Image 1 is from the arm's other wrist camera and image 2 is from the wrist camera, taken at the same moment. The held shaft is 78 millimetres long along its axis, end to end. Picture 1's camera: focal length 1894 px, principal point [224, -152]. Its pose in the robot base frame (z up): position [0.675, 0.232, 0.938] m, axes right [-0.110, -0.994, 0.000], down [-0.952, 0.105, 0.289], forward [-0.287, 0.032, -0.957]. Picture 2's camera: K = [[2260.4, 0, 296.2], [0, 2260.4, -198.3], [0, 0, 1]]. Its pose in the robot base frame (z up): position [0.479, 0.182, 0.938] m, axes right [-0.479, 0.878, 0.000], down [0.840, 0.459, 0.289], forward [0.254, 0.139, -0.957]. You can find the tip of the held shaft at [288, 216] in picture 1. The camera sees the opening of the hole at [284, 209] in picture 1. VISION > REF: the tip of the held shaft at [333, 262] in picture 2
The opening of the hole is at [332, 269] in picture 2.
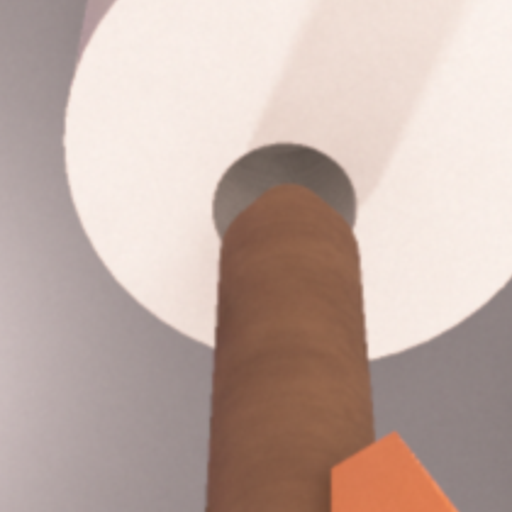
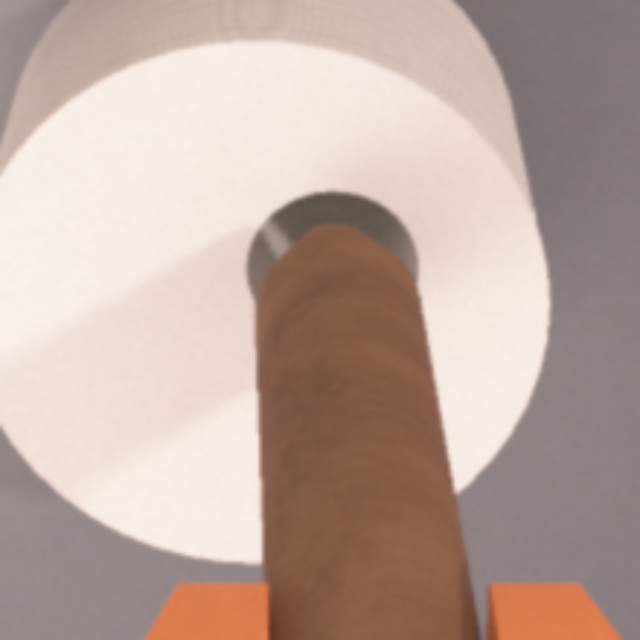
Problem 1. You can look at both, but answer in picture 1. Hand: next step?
Move the held shaft 1 mm closer to the camera. Then slide it straight in.
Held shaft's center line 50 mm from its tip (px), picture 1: [292, 490]
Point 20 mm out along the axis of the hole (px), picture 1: [290, 298]
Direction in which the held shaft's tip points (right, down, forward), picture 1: [0.03, -0.31, 0.95]
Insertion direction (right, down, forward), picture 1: [0.00, -0.29, 0.96]
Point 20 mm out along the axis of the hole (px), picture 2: [336, 378]
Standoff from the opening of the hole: 0 mm
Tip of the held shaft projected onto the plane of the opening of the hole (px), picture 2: [333, 261]
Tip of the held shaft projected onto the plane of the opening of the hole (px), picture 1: [288, 215]
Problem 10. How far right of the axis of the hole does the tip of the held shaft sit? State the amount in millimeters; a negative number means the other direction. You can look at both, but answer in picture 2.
0
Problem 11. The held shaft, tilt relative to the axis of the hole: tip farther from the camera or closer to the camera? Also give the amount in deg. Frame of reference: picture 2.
0°
